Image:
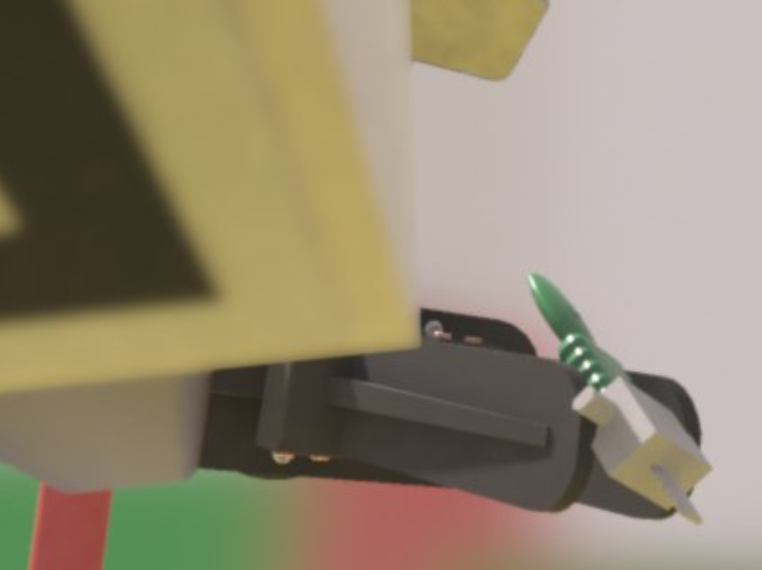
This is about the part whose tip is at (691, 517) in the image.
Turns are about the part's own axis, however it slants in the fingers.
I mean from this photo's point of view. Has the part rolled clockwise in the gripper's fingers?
Yes

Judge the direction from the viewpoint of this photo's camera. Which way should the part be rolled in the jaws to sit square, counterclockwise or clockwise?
Counterclockwise
